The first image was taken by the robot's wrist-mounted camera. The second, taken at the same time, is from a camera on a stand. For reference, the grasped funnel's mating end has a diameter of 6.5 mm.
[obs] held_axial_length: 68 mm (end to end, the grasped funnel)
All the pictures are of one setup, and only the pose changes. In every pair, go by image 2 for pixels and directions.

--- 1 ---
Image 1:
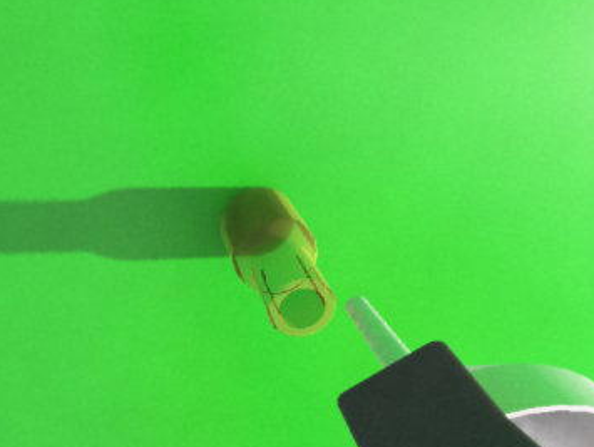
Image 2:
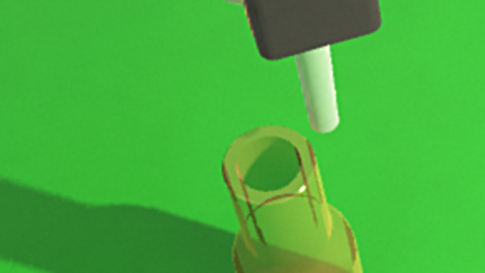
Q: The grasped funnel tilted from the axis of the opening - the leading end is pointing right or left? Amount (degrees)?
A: 2 degrees left
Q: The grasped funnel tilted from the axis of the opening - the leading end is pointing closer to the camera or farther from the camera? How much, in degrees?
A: 0 degrees

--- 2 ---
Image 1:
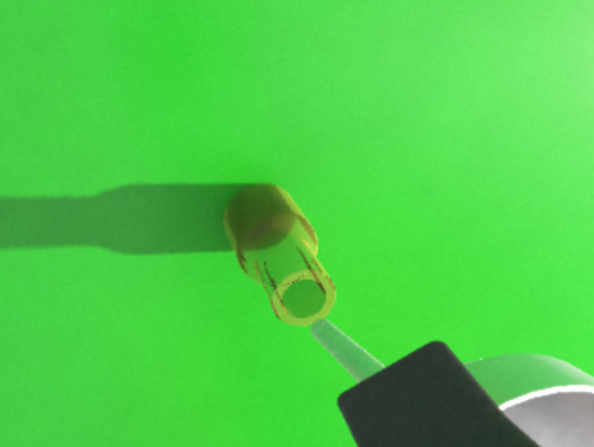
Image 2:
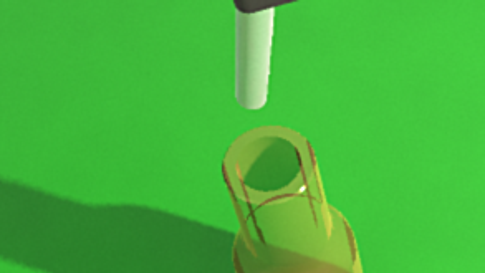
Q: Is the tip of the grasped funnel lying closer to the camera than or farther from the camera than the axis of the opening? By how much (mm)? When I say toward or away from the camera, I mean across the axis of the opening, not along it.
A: 1.9 mm farther
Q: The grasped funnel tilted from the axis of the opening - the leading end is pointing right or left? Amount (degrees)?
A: 11 degrees left
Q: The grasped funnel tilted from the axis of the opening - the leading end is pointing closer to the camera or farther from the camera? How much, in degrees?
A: 0 degrees
